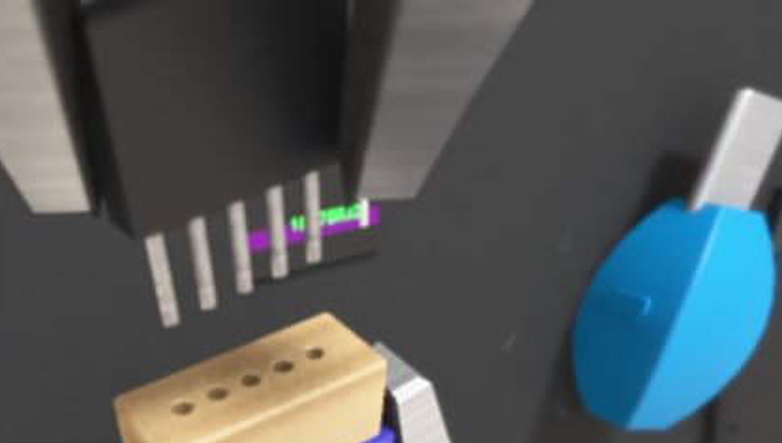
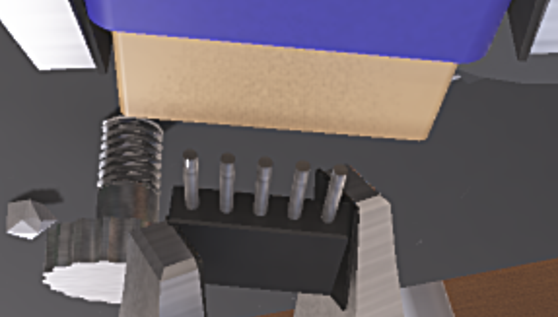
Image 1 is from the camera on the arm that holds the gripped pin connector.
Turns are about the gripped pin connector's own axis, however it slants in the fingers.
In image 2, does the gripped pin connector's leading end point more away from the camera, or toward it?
Toward
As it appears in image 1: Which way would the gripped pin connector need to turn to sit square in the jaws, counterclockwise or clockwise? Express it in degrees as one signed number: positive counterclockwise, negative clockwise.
-30
